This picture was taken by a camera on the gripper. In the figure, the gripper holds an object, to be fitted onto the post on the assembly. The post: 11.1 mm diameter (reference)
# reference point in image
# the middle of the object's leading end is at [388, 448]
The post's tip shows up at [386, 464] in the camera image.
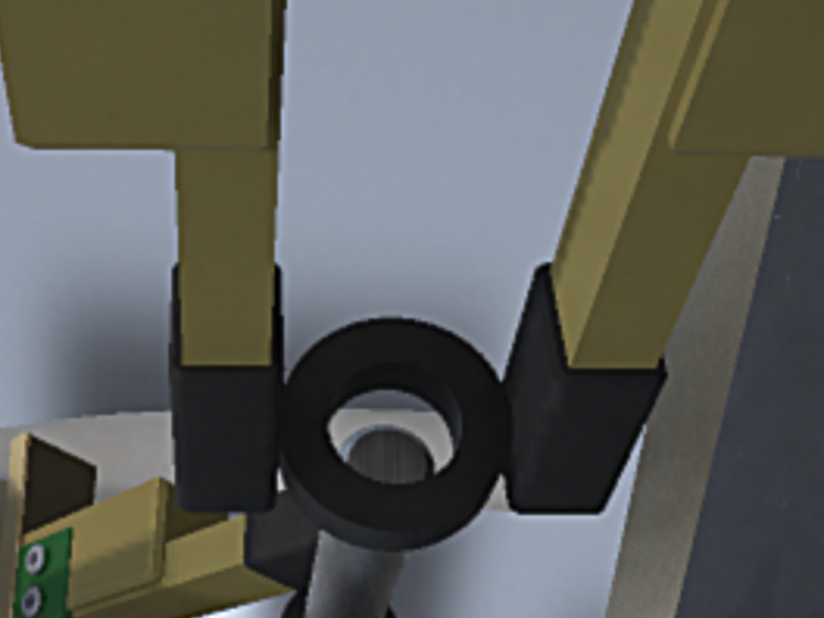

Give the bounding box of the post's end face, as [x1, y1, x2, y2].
[347, 428, 425, 500]
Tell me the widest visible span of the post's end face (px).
79 px
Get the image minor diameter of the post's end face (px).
72 px
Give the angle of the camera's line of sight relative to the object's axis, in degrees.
32°
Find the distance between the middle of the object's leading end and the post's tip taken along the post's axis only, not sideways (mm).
1.3 mm
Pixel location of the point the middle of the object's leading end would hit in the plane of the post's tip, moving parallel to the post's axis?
[386, 454]
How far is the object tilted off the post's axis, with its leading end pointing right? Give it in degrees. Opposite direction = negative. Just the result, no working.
0
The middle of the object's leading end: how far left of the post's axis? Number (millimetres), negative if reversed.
0.3
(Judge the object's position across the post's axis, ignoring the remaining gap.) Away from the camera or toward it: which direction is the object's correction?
Toward the camera.
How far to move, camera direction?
1.1 mm toward the camera.
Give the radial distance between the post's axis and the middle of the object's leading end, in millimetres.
1.1 mm
